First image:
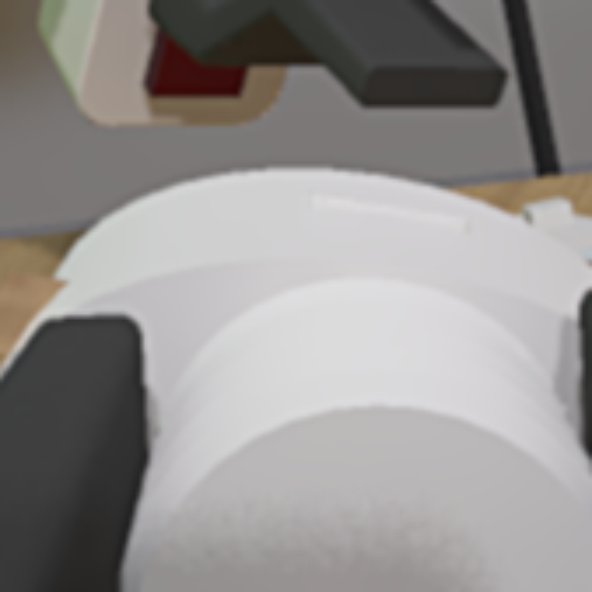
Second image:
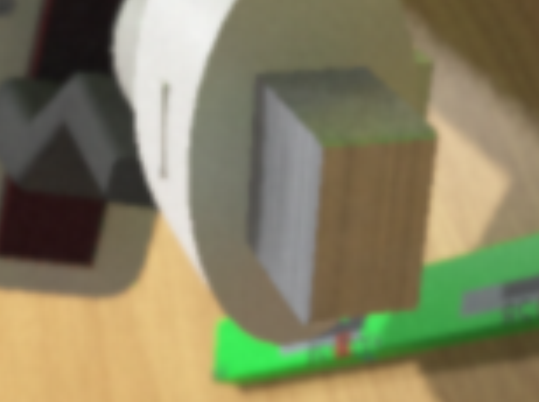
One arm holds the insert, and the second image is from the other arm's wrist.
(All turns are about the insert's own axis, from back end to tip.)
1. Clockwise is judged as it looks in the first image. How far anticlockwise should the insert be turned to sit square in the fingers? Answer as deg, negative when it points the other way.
12
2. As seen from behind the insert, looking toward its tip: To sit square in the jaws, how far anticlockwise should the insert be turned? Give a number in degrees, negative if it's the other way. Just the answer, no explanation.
12
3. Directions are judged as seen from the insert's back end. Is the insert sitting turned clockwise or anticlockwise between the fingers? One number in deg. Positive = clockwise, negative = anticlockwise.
12
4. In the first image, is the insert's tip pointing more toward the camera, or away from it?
Away
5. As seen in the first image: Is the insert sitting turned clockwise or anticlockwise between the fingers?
Clockwise
